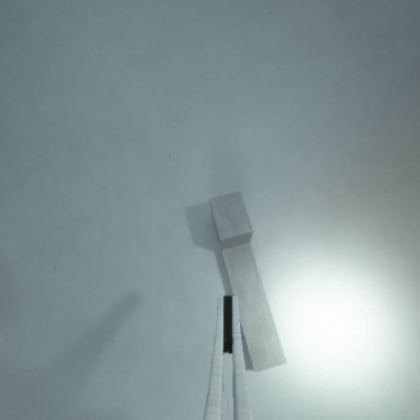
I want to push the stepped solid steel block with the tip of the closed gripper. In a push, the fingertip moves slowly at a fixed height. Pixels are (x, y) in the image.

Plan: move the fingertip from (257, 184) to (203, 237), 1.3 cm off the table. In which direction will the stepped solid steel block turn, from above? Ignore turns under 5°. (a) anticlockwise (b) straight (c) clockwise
a
